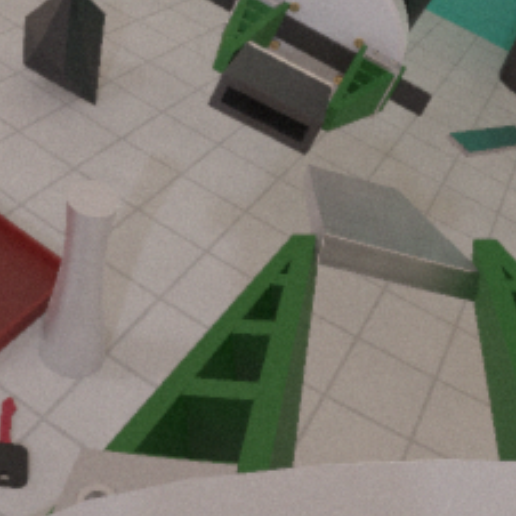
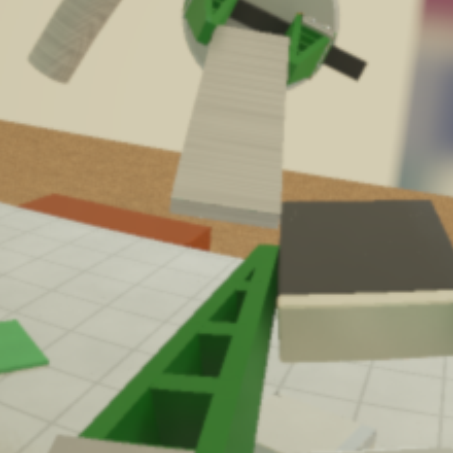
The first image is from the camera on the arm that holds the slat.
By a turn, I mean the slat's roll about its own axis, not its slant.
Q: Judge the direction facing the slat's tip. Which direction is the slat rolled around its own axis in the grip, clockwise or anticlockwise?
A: Anticlockwise
